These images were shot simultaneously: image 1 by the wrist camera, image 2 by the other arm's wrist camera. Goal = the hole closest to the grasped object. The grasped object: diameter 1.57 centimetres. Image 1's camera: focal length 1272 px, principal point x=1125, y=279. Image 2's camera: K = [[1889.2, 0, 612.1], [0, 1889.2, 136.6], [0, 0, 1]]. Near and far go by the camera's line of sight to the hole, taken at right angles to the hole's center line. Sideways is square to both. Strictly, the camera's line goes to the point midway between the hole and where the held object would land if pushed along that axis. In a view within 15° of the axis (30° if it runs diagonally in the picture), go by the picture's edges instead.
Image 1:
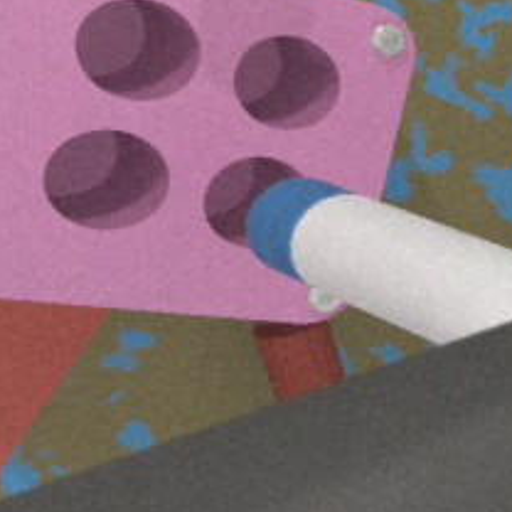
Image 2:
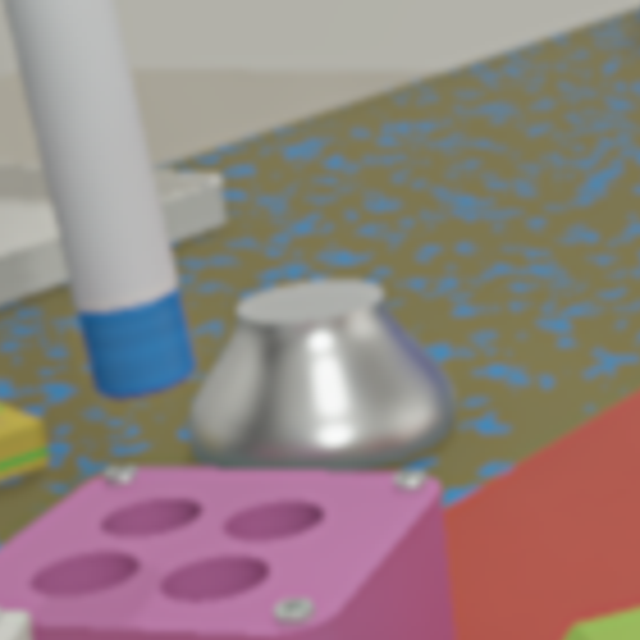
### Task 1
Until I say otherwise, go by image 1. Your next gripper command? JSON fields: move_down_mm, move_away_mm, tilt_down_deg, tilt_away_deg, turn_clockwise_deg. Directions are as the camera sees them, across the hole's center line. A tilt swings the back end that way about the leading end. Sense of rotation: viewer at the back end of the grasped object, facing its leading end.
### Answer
{"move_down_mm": -0.2, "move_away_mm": 2.8, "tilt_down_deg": 3, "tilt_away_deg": -5, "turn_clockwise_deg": 0}
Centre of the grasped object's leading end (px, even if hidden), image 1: x=297, y=224
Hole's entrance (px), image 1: x=259, y=203
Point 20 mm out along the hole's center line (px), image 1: x=307, y=228
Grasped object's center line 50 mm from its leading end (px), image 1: x=481, y=299
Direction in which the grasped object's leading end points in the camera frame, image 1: [-0.84, -0.23, 0.50]
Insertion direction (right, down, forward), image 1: [-0.78, -0.24, 0.58]
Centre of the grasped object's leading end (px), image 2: x=147, y=383
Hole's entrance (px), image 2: x=152, y=517
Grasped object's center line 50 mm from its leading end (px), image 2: x=75, y=72
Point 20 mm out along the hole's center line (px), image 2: x=136, y=398
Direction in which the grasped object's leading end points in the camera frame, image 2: [0.17, 0.97, 0.19]
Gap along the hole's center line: 22.8 mm
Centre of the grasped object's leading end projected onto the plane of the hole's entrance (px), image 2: x=164, y=519
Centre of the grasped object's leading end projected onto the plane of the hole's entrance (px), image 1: x=242, y=195
